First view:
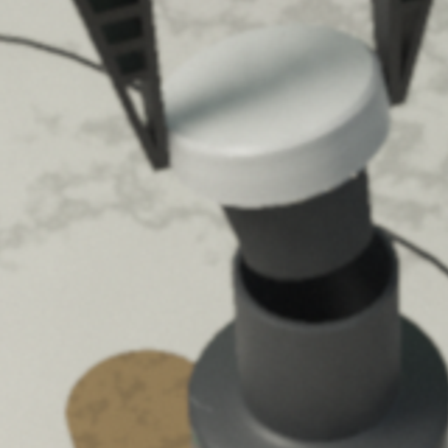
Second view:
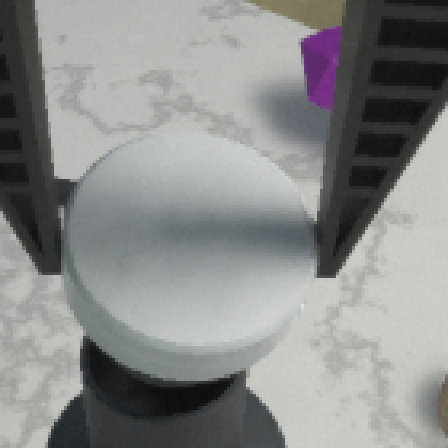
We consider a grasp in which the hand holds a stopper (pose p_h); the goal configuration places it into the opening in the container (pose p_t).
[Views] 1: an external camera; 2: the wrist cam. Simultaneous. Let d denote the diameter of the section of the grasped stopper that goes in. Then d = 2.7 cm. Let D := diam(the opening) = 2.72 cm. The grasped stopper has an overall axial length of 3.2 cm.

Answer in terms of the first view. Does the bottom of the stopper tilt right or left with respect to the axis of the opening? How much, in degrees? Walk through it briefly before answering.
Bottom at (308, 237)
30 mm back along its center line: (268, 92)
If it were straight, that would be at (302, 111)
The difference has a component of 33.8 px left
At about 6.15 px/mm, that's 33.8 / 6.15 = 5.5 mm
Its back end leans asin(5.5 / 30) = 11° that way, so its bottom points right
So: 11° right

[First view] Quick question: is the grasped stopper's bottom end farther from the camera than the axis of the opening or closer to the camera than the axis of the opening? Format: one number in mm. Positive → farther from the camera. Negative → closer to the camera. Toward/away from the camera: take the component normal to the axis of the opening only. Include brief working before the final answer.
The first view: bottom at (308, 237), opening at (315, 265)
The second view: bottom at (170, 325), opening at (164, 352)
Let g be the gap along the axis, d the offset away from the first view's camera, and s the offset to the right in the first view
s ≈ -1.2 mm
In the first view it looks 5.0 mm out along the axis: 0.67 g + 0.74 d = 5.0
In the second view it looks 4.7 mm out along the axis: 0.62 g - 0.74 d + 0.28 s = 4.7
Solving: g = 7.8 mm, d = -0.3 mm
So: -0.3

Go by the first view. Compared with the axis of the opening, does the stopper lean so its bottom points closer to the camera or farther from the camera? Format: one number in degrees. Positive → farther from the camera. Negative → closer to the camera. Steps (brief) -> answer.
If it were straight, the stopper would be seen about 43° from end-on
It's seen about 55° from end-on
Its back end leans 55 - 43 = 12° farther from the camera, so its bottom points closer to the camera
So: -12

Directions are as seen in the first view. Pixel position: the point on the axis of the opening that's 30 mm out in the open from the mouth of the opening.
(311, 144)

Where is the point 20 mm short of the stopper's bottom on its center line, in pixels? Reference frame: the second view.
(183, 270)

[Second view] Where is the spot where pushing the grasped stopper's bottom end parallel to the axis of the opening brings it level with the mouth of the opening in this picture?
(170, 353)

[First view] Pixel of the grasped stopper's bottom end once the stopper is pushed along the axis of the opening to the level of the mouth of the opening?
(309, 267)
